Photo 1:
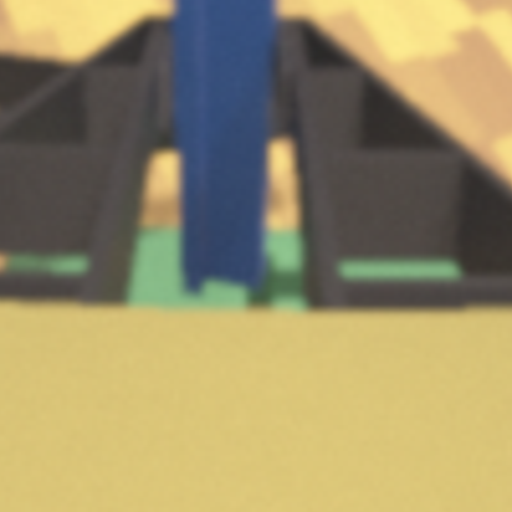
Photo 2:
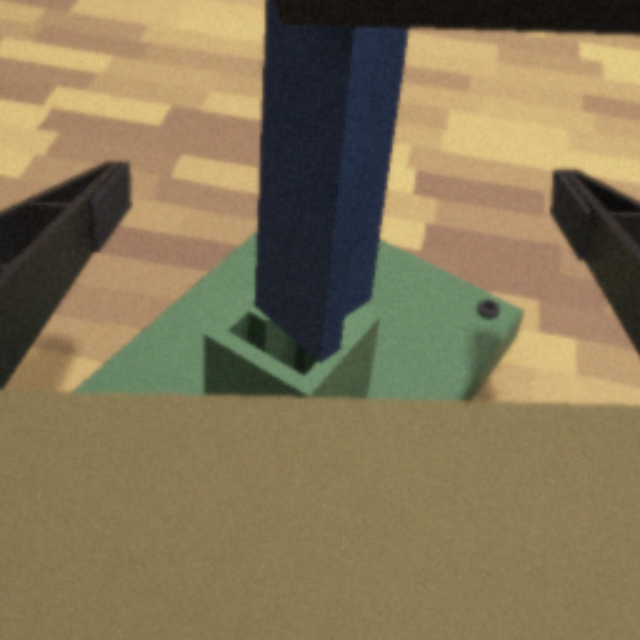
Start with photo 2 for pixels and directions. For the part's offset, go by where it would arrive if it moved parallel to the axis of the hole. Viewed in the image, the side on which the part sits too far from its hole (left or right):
Right

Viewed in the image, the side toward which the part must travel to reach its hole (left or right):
Left

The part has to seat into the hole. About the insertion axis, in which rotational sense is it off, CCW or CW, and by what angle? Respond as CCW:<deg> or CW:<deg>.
CW:12.4

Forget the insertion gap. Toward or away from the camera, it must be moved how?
Away from the camera

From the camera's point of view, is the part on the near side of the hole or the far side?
The near side.

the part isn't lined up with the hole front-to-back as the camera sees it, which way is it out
forward, toward the camera
